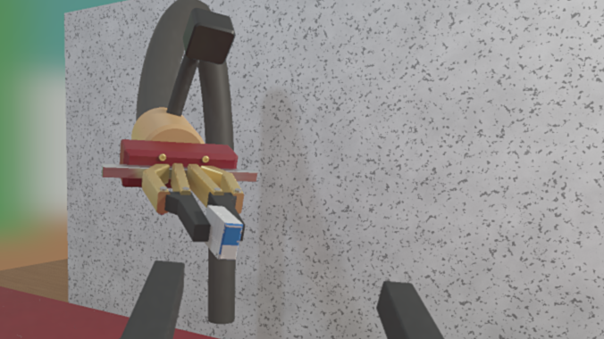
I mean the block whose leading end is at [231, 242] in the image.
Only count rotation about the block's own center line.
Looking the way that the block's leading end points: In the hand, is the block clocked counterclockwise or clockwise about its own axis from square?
Counterclockwise
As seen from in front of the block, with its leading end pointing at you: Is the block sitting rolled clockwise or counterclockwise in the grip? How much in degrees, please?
Clockwise, 5.3°
